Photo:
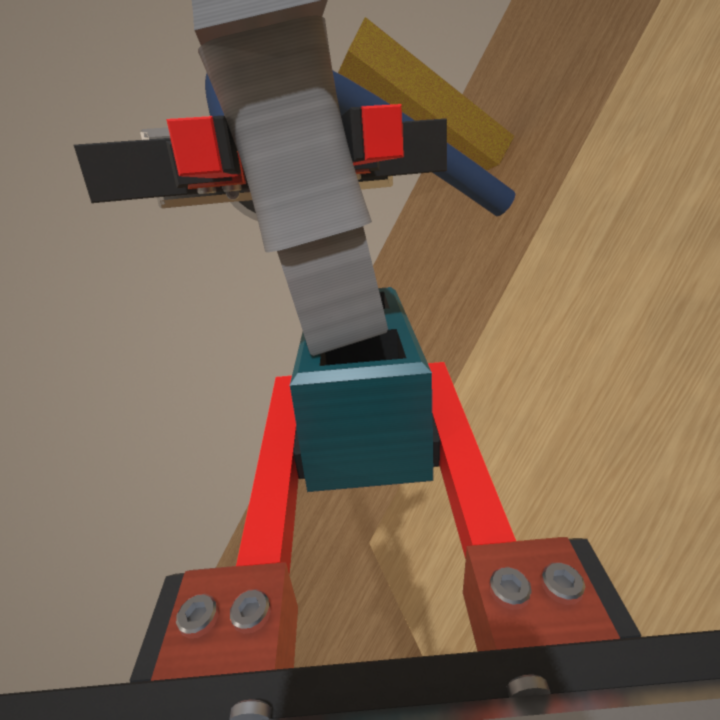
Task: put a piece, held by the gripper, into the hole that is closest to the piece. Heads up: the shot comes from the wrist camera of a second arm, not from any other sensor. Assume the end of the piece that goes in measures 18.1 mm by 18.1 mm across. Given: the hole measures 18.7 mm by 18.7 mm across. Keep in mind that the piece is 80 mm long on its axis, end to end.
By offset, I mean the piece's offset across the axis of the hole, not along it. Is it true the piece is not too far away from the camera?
No
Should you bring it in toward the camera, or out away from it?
In toward the camera
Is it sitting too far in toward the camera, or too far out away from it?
Too far out away from it
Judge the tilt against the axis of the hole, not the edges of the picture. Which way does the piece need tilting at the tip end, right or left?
Left
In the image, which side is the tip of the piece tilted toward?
Right
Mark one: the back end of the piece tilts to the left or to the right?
left
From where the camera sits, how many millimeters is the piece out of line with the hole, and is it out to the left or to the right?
3.9 mm, to the left
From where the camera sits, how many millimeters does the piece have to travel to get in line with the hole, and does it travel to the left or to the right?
3.9 mm, to the right
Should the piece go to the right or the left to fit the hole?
It should go to the right.
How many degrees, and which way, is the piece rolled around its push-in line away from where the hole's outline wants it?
10° counterclockwise.
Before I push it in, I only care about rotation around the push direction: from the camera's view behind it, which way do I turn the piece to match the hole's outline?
Clockwise
